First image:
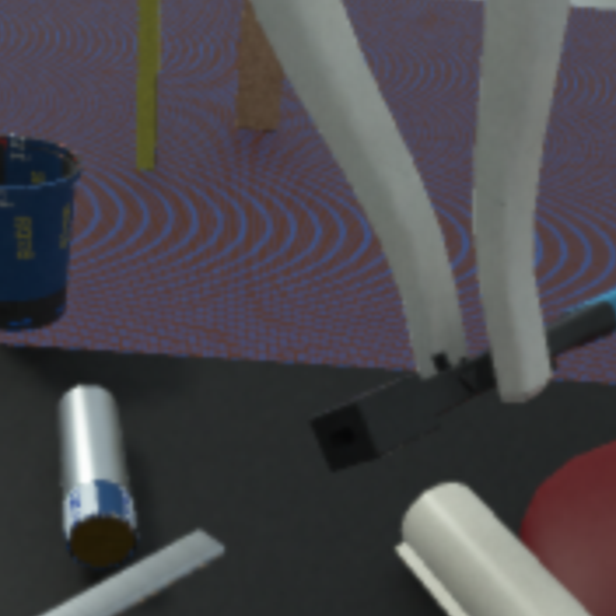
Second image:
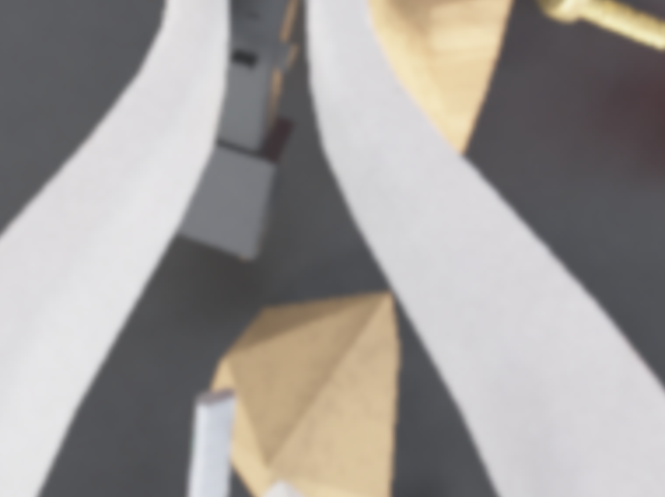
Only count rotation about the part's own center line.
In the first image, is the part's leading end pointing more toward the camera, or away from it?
Toward
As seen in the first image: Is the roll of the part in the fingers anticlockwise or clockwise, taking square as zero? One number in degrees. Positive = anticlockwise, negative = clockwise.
15
